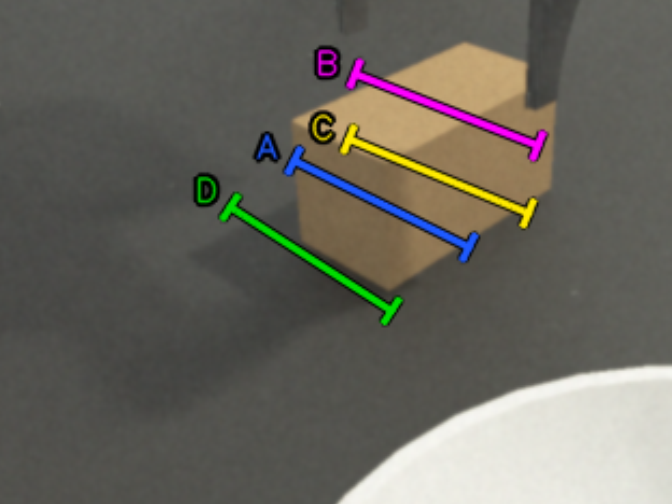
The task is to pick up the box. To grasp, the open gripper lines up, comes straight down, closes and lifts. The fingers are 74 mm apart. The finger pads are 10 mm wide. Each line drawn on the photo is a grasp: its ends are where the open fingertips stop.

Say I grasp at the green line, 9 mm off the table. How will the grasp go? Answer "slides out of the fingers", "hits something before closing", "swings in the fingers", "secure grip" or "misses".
misses
